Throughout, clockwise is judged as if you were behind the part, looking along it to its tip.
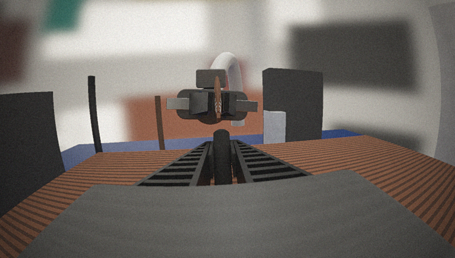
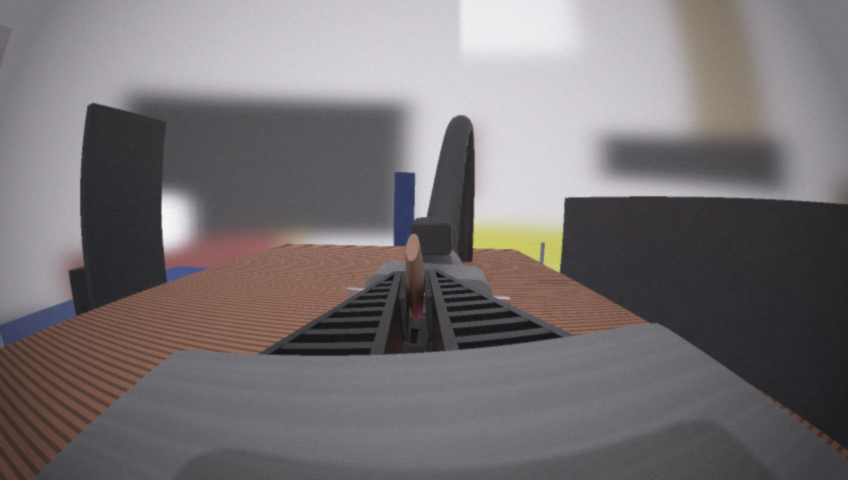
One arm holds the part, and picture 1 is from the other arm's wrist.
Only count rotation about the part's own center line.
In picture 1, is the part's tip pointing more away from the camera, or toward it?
Toward
